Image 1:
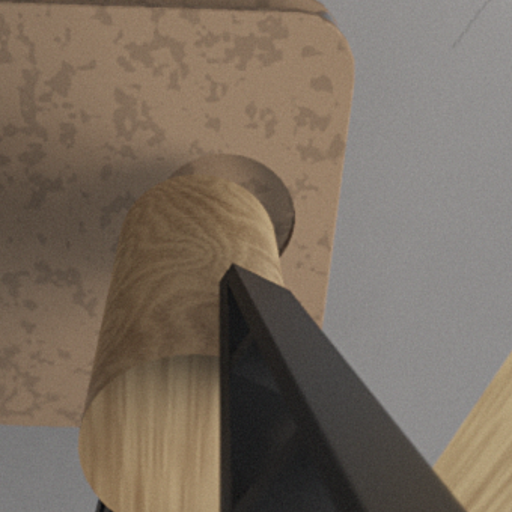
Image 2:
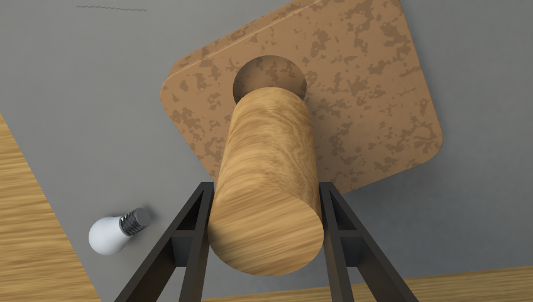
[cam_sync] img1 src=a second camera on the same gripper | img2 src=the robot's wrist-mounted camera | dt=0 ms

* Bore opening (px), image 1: (223, 221)
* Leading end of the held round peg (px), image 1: (197, 248)
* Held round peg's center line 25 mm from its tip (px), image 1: (196, 311)
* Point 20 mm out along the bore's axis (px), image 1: (225, 266)
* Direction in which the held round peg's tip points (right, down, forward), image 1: [0.01, -0.48, 0.88]
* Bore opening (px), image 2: (270, 91)
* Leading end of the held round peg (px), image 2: (271, 123)
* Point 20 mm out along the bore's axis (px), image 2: (270, 112)
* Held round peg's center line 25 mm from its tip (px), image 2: (269, 158)
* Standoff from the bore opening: 17.4 mm
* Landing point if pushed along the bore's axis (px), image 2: (270, 104)
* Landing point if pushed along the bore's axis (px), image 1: (197, 210)
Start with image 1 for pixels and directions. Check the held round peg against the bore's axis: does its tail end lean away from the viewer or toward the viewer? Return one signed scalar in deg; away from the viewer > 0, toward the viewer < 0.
-2
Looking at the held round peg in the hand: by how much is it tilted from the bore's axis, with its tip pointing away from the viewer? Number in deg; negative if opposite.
2
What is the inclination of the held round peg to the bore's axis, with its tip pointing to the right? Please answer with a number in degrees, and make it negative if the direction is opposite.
0
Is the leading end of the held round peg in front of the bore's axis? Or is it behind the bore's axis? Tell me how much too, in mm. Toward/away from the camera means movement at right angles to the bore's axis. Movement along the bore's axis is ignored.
2.7 mm in front
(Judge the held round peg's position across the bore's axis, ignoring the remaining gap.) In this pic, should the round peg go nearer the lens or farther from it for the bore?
Farther
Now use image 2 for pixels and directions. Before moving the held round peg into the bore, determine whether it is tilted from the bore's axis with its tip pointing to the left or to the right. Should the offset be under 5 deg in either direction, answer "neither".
neither
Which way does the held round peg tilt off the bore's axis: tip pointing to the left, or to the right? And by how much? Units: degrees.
2 deg right
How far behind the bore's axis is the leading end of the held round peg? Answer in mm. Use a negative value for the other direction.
6.1
